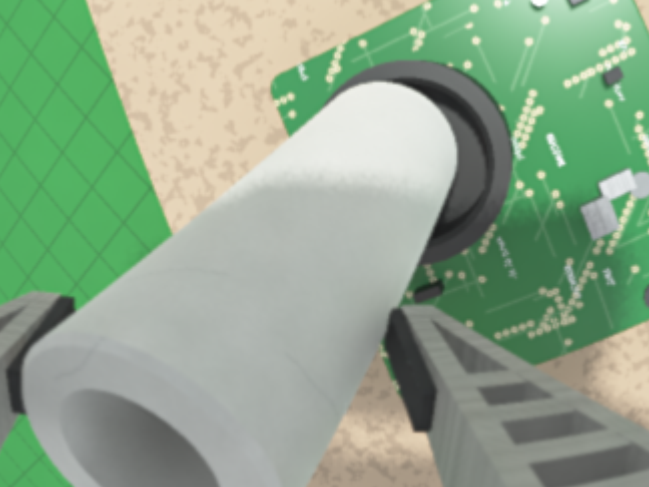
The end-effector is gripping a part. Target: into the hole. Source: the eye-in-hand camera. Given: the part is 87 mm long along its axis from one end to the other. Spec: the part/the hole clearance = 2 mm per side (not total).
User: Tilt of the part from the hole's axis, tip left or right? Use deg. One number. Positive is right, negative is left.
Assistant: 3

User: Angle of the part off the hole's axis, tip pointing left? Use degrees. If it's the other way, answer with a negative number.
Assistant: -3

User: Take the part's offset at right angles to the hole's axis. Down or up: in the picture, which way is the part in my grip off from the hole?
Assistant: up

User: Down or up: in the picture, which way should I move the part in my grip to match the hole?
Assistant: down

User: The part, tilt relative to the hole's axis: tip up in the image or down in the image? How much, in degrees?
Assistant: Up, 14 degrees

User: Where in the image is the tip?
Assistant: (383, 153)

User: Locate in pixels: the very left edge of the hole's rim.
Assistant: (328, 162)

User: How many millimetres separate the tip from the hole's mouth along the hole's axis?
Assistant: Hard to tell from nearly end-on: probably 0 to 14 mm. A side view would help.

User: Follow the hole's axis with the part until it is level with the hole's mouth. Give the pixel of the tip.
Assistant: (387, 151)

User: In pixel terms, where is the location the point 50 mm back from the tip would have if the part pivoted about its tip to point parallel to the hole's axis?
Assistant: (302, 200)
